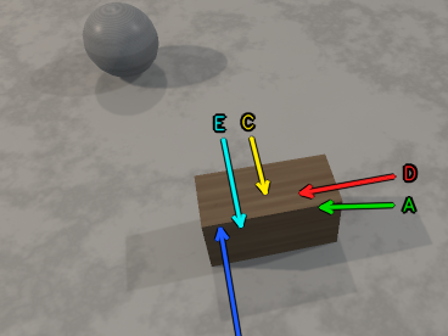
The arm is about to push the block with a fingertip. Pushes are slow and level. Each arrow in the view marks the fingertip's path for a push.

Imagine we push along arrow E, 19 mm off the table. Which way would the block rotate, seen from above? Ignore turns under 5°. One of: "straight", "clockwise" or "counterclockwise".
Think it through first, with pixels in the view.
The push goes from (223, 139) to (240, 225).
In the view, it goes mostly down.
The center of mass is at (268, 210). Projected to the push's height, it's at (267, 201).
The push's line passes left of the center of mass.
Pushing down, left of the center of mass, turns it counterclockwise.
Answer: counterclockwise
